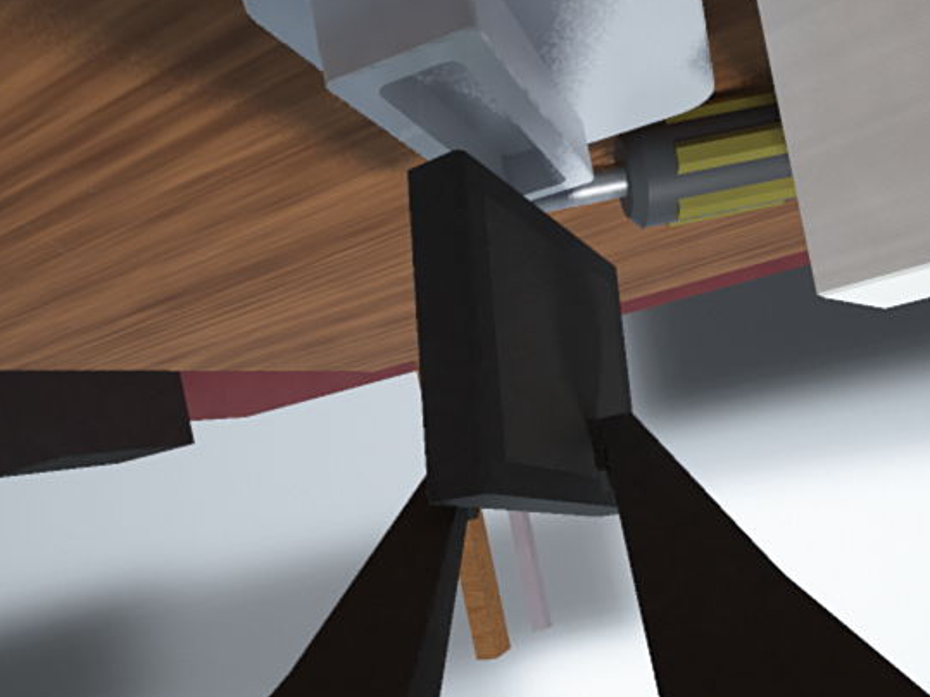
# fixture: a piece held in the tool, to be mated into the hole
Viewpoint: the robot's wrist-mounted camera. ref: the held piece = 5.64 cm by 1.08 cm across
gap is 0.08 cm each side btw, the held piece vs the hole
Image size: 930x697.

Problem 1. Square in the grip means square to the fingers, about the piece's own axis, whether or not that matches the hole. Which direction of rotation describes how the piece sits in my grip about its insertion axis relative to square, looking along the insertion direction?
Counterclockwise
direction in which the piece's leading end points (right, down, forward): [-0.09, -0.98, 0.17]
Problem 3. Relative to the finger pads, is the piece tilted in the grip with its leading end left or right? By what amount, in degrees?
6° right
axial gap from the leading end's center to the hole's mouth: 11.7 mm
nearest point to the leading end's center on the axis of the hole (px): [504, 214]
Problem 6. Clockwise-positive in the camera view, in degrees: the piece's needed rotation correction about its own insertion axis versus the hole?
12°
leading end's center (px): [527, 228]
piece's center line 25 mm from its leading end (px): [540, 361]
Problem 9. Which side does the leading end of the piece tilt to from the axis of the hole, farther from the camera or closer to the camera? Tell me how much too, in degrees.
11° farther
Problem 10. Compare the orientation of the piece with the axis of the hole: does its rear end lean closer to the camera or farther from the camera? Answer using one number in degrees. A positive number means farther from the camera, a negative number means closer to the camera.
-11
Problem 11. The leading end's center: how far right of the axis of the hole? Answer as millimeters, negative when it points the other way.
3.4
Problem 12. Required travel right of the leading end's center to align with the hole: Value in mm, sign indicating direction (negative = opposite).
-3.4
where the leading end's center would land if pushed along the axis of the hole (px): [514, 164]
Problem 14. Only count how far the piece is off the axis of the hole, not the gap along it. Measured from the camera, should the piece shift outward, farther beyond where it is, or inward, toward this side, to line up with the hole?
Inward
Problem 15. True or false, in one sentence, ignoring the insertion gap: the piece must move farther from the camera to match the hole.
False, it must not move farther from the camera.
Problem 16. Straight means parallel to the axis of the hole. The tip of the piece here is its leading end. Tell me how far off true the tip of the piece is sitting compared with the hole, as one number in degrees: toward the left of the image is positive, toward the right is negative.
-6°
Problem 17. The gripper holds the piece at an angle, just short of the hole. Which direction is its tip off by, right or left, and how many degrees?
Right, 6 degrees
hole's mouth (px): [490, 144]
